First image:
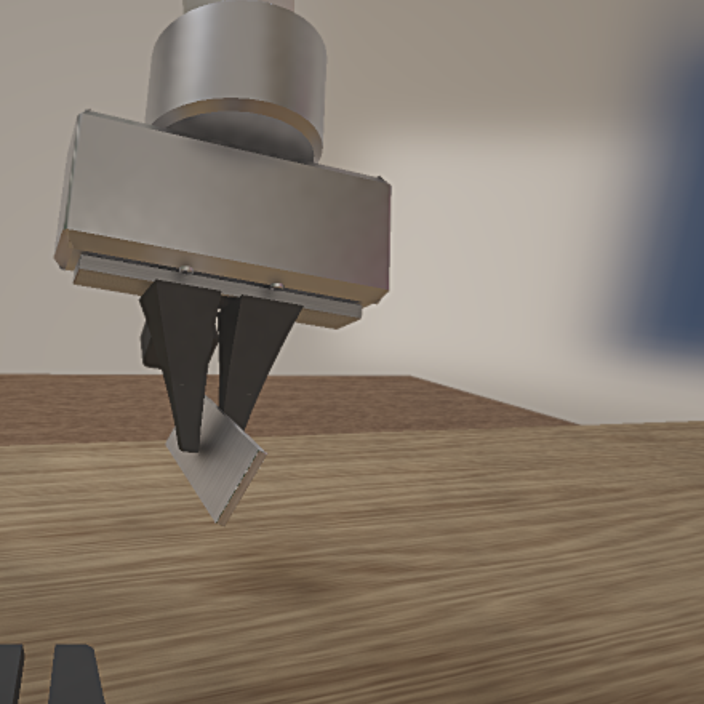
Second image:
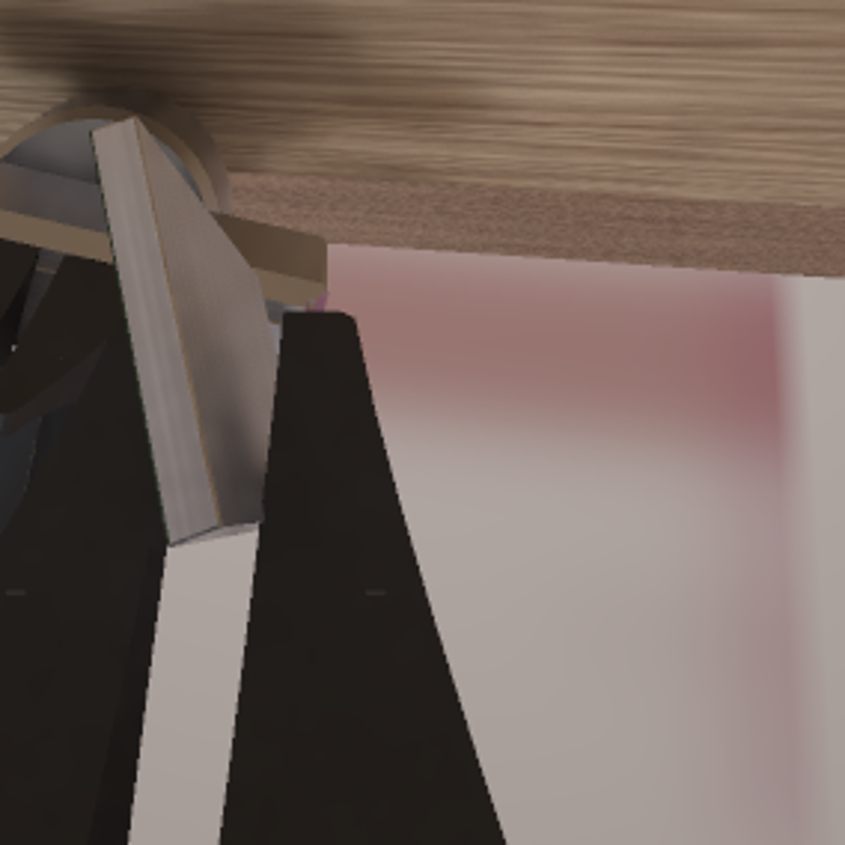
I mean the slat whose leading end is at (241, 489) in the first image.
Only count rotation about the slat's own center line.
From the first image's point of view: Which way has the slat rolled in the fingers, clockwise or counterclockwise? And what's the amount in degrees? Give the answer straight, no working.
Clockwise, 18°
